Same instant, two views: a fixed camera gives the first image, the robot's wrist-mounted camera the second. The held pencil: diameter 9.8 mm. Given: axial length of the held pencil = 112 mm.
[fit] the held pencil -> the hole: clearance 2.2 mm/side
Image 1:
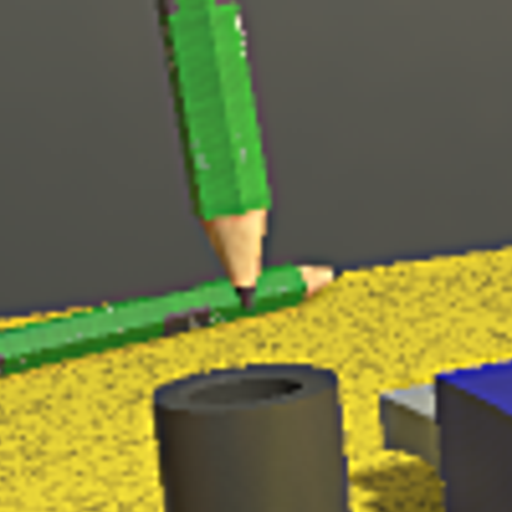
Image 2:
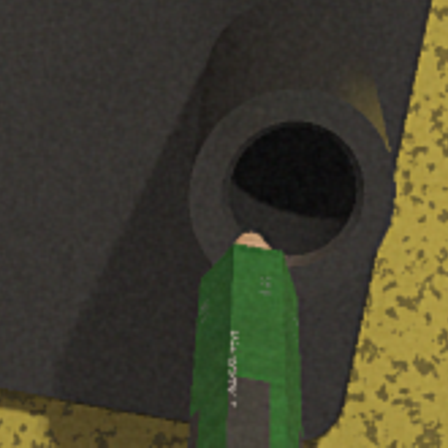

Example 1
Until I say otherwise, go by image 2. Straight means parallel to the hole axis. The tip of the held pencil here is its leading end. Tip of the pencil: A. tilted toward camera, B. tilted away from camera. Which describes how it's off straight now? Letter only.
A

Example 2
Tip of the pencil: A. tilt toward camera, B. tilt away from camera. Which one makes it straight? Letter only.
B

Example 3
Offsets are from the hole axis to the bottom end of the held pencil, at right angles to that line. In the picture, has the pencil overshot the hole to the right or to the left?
It has overshot to the left.

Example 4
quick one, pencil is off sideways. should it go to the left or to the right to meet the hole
to the right

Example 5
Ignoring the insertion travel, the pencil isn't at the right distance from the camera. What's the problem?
It's too far from the camera.

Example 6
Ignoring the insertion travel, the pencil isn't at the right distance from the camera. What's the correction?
Bring it closer to the camera.

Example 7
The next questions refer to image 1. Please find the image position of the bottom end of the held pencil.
[248, 309]

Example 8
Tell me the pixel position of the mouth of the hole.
[244, 386]

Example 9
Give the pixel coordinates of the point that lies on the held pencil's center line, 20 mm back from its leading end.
[221, 148]

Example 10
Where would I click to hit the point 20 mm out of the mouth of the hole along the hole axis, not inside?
[227, 224]

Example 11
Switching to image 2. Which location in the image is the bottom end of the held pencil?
[250, 233]

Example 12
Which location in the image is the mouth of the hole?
[293, 193]

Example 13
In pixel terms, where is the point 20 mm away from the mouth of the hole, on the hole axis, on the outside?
[296, 263]

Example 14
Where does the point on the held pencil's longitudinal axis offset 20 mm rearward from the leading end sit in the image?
[248, 327]

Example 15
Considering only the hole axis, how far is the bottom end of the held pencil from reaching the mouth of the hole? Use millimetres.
8 mm

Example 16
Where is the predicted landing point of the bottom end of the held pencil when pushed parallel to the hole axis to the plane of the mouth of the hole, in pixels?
[250, 205]

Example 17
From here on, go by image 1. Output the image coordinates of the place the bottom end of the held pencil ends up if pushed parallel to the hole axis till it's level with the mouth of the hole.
[255, 376]

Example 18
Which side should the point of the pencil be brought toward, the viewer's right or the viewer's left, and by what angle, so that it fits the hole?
The viewer's left, 4°

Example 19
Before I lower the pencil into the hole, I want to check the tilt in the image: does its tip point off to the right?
Yes
